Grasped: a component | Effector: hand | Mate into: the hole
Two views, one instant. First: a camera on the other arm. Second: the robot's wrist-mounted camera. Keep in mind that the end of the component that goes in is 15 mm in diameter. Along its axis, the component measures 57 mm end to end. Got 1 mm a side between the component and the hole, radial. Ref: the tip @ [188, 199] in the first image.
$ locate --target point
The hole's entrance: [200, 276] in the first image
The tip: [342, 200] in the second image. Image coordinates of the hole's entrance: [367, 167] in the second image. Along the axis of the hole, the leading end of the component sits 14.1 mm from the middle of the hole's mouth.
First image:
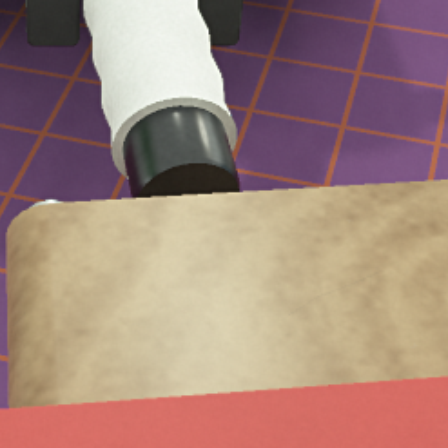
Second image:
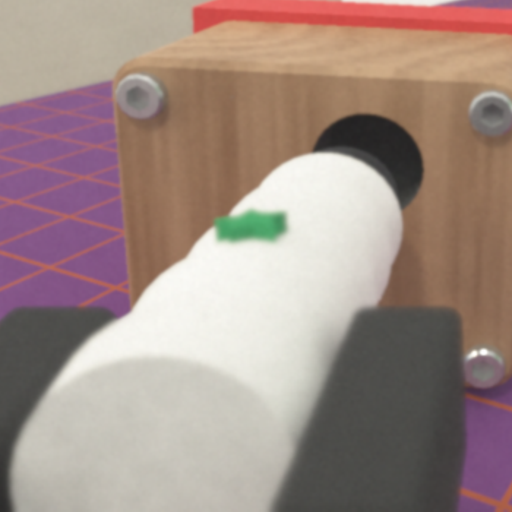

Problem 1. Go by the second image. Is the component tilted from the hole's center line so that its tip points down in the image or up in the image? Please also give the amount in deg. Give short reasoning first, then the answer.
Tip at [342, 200]
50 mm back along its center line: [201, 418]
If it were straight, that would be at [154, 482]
The difference has a component of 60.9 px up in the image
At about 12.52 px/mm, that's 60.9 / 12.52 = 4.9 mm
Its tail end leans asin(4.9 / 50) = 6° that way, so its tip points down in the image
Answer: 6° down

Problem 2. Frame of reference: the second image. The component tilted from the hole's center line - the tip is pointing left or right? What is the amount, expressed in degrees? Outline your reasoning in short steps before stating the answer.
Tip at [342, 200]
50 mm back along its center line: [201, 418]
If it were straight, that would be at [154, 482]
The difference has a component of 52.9 px right
At about 14.47 px/mm, that's 52.9 / 14.47 = 3.7 mm
Its tail end leans asin(3.7 / 50) = 4° that way, so its tip points left
Answer: 4° left
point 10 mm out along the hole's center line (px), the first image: [191, 223]
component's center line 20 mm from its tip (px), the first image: [163, 99]
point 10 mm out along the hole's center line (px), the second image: [350, 192]
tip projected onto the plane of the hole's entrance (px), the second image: [367, 163]
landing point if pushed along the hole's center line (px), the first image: [200, 273]
